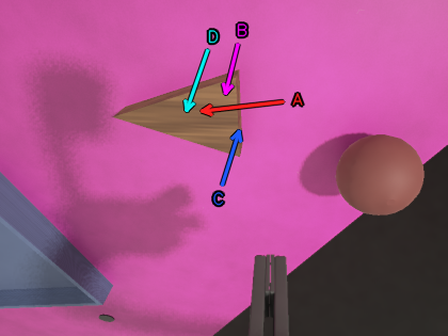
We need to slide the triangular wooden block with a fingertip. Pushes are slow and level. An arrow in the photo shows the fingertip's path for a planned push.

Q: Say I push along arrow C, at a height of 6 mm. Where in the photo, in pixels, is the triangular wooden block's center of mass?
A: (199, 114)

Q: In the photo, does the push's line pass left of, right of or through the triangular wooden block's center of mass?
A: Right of it

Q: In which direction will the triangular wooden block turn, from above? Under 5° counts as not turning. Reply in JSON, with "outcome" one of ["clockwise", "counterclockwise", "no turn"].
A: {"outcome": "counterclockwise"}
